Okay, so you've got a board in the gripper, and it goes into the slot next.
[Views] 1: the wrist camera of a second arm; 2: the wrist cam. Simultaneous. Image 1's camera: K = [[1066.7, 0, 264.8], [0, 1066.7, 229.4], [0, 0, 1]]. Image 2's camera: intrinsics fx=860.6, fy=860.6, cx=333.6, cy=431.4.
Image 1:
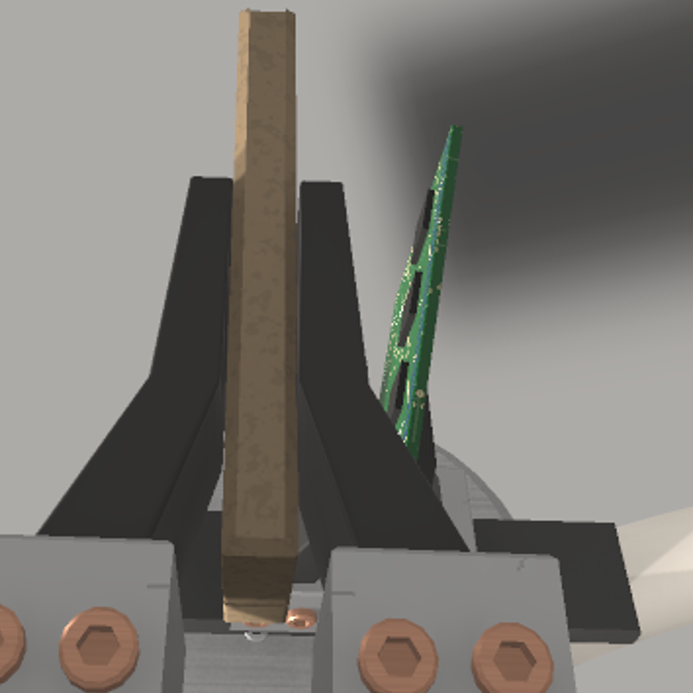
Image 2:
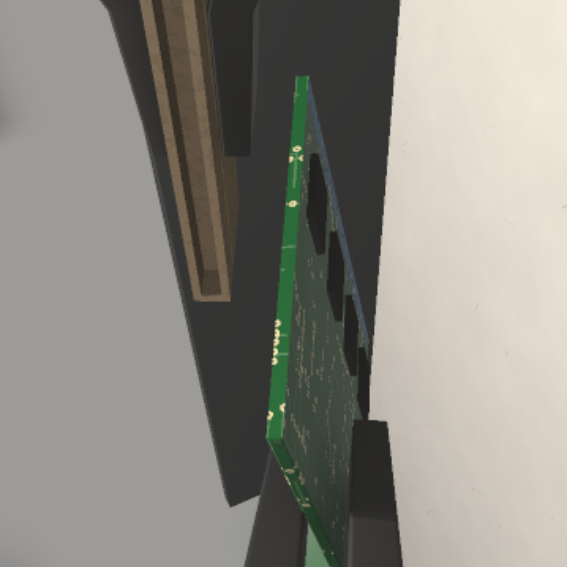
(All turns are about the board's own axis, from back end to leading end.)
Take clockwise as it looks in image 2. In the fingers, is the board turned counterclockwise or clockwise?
counterclockwise
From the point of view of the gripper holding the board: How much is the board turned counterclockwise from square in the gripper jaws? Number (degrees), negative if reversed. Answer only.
11
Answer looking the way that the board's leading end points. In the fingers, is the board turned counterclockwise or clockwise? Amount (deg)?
11° counterclockwise
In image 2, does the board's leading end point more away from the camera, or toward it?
away
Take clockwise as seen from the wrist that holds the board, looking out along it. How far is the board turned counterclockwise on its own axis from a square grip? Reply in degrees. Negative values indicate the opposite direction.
11
